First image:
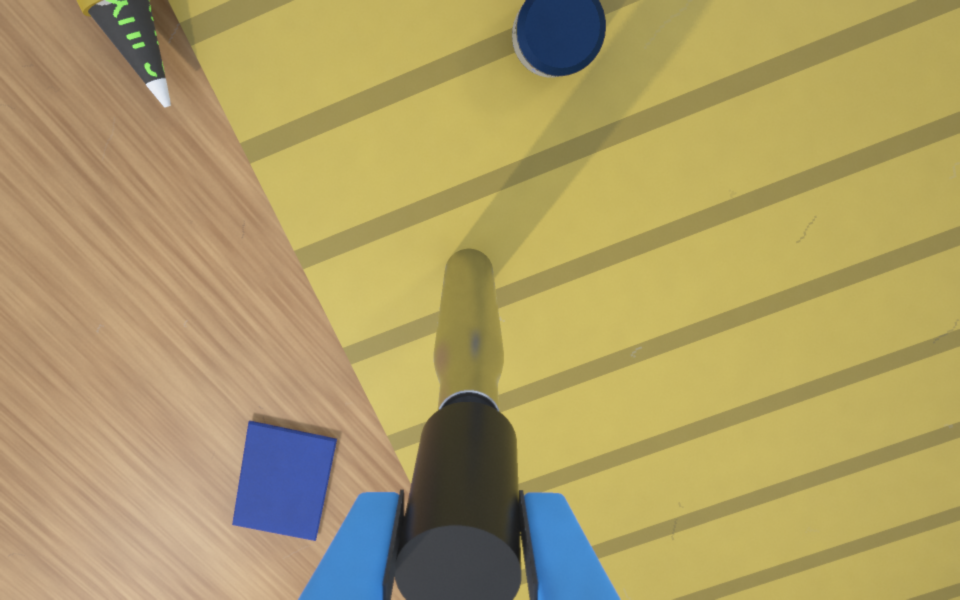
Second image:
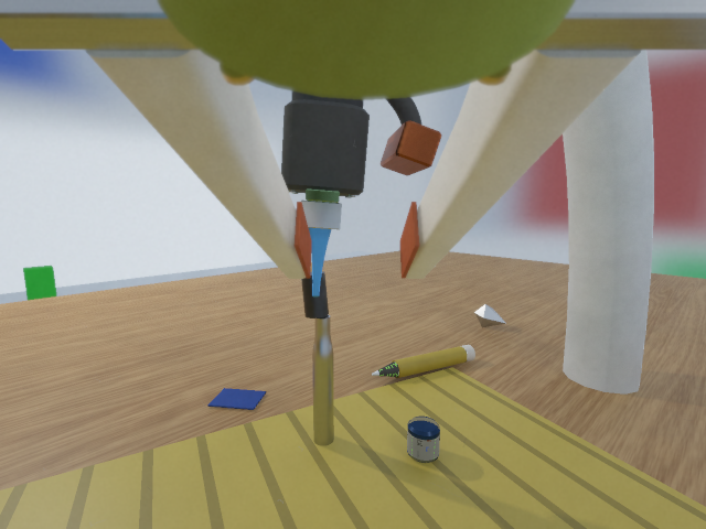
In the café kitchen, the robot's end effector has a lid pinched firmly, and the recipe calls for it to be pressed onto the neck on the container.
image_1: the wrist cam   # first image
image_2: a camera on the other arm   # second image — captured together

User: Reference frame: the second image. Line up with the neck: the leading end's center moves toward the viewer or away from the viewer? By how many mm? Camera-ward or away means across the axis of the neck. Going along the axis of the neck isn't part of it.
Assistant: 0.0 mm
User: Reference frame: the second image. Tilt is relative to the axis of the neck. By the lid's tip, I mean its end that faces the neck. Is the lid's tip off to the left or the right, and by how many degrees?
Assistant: The right, 4.7°
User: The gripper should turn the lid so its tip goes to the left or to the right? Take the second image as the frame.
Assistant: So the tip goes to the left.
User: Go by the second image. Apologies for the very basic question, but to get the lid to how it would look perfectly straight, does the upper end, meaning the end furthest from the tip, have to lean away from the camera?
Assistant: No
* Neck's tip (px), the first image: (468, 419)
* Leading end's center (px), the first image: (468, 442)
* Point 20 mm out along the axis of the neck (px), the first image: (468, 483)
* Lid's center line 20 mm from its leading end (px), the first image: (462, 518)
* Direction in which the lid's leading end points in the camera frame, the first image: [0.03, -0.39, 0.92]
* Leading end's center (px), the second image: (317, 315)
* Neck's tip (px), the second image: (322, 316)
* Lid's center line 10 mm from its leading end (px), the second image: (315, 301)
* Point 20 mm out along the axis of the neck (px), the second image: (322, 289)
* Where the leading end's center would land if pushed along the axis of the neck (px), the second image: (317, 316)
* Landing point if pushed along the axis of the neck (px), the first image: (468, 439)
